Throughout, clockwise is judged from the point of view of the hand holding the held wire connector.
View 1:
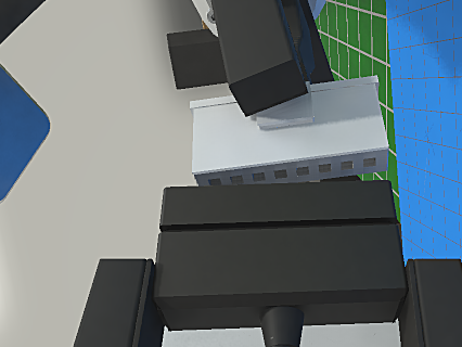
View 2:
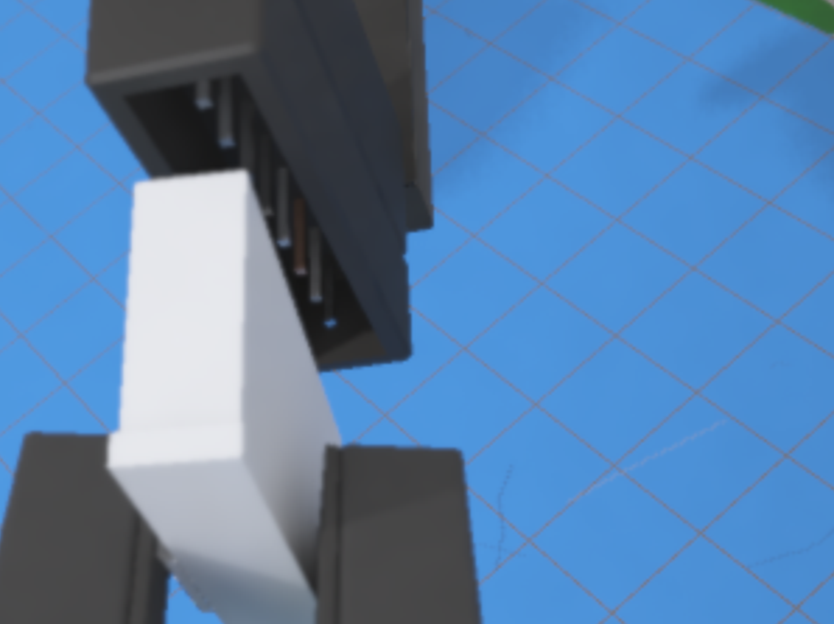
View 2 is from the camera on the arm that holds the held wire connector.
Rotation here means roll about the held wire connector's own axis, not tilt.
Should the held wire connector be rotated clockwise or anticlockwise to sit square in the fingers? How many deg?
12° clockwise

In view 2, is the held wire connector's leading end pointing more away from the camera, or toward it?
Away

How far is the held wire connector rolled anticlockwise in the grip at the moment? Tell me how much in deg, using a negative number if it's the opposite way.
12
